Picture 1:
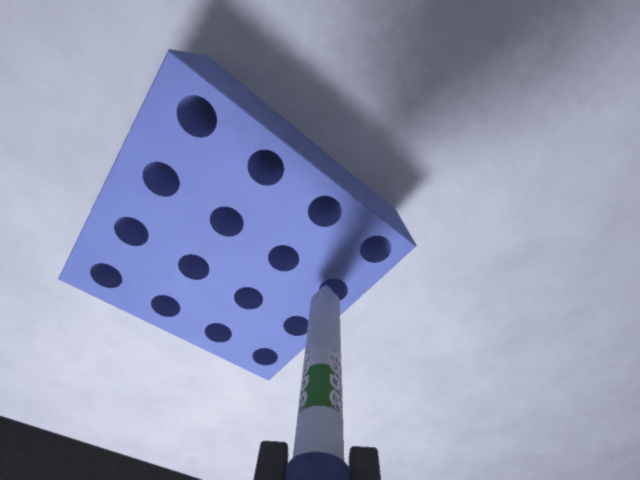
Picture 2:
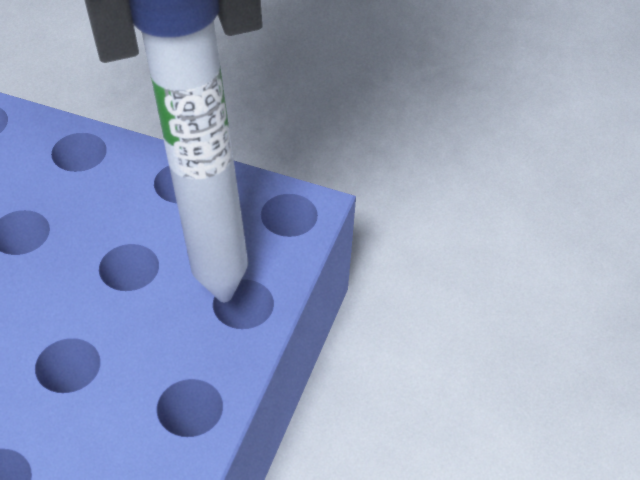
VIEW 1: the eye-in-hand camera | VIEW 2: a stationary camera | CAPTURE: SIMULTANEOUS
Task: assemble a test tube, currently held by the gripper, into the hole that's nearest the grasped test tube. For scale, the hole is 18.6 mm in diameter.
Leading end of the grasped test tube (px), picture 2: (224, 296)
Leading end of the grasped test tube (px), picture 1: (325, 288)
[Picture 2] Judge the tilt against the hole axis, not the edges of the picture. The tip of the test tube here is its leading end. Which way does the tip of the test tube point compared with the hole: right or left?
Right
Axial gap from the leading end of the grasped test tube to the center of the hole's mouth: 1 mm
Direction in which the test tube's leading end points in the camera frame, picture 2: [0.04, 0.68, 0.74]
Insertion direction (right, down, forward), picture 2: [-0.03, 0.64, 0.77]
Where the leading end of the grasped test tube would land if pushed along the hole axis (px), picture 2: (225, 299)
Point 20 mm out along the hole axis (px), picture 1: (335, 312)
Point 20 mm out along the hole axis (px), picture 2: (241, 262)
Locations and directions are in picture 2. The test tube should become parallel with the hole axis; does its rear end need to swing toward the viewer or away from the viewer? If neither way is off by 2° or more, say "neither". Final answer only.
Toward
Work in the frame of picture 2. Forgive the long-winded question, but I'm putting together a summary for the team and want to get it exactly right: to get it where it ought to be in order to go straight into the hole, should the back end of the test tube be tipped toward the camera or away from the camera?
Toward
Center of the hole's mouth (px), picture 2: (243, 303)
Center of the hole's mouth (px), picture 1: (333, 290)
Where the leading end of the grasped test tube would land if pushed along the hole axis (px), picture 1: (325, 286)
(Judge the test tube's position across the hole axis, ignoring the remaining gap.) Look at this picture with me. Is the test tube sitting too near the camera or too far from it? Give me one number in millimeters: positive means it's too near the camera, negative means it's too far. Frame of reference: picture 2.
-2 mm
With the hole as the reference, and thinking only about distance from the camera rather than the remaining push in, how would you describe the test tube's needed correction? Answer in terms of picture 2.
Closer to the camera
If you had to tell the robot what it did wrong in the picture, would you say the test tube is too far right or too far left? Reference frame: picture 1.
I'd say it's too far left.
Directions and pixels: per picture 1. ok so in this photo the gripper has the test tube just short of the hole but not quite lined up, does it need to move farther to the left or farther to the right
farther to the right
